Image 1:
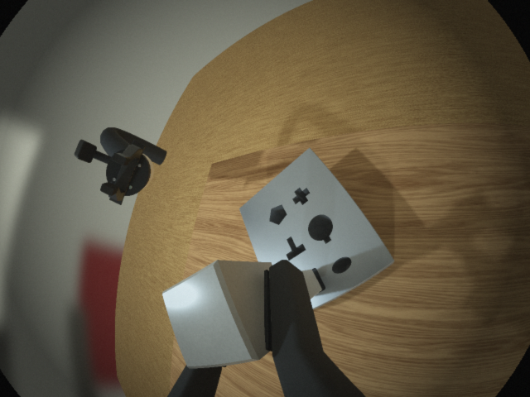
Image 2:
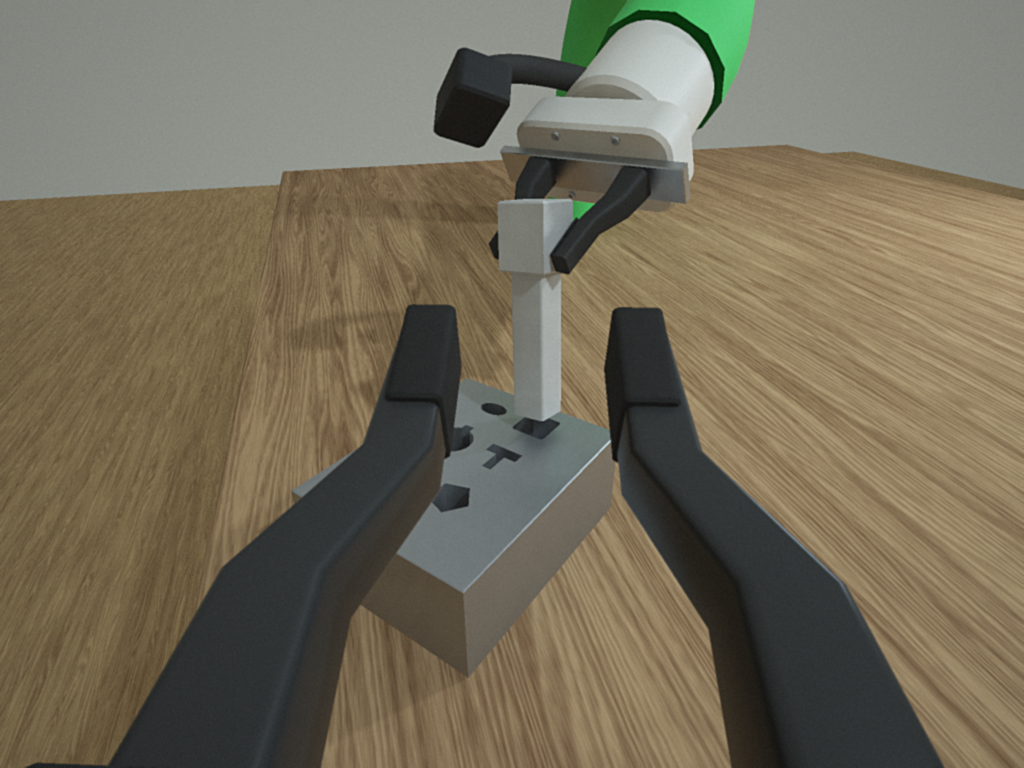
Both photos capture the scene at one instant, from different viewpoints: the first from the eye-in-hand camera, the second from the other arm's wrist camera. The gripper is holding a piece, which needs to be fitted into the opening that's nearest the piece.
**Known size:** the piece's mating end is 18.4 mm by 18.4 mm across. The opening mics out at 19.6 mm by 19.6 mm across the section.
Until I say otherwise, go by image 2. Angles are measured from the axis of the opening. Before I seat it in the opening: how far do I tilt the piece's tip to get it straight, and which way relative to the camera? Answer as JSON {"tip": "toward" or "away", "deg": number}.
{"tip": "away", "deg": 11}
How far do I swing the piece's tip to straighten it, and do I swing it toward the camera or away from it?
11°, away from the camera
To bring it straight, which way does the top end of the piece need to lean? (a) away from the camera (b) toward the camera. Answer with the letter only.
b
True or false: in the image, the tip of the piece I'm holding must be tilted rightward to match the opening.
False
